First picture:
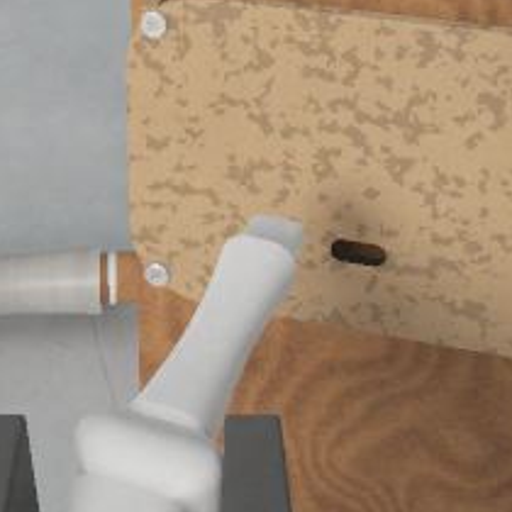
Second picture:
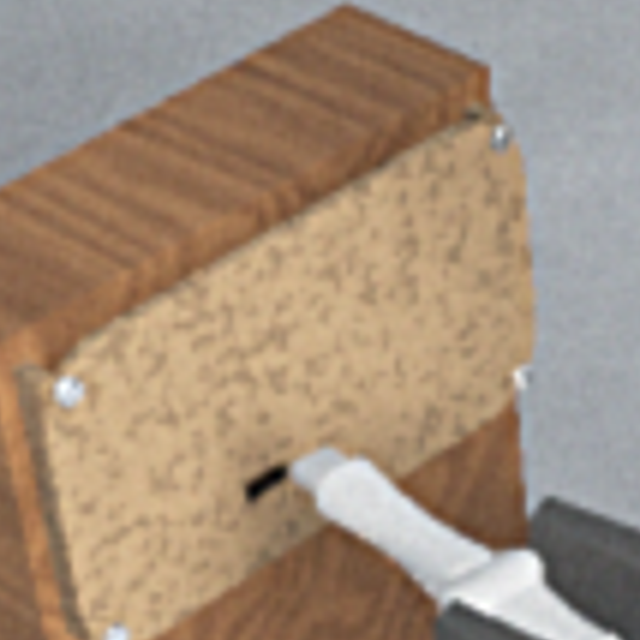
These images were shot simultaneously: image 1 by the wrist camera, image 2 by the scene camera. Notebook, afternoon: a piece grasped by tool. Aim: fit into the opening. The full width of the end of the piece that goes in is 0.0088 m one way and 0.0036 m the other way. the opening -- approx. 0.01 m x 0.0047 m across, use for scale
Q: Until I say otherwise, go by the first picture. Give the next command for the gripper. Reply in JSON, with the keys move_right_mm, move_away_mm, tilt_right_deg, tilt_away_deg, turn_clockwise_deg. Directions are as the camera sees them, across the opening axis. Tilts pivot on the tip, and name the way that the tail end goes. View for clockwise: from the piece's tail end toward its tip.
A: {"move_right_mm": 13.2, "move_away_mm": 20.2, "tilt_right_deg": 6, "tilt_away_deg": -1, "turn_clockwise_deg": 0}
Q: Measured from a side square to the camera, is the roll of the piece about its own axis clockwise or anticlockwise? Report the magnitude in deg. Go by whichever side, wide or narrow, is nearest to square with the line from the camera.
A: 21° anticlockwise
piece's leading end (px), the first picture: (279, 227)
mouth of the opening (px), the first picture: (358, 252)
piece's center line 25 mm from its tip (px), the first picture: (219, 339)
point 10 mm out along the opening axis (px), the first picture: (349, 289)
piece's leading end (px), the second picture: (312, 462)
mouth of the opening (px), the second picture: (266, 481)
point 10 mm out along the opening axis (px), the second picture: (304, 504)
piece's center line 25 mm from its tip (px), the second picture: (404, 532)
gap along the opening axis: 2.58 cm
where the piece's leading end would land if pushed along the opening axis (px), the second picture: (208, 403)
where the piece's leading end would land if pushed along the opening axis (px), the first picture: (309, 136)
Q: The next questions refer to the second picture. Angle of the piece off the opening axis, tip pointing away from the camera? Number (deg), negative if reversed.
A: 4
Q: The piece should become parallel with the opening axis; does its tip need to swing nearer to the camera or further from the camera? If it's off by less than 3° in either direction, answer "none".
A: nearer
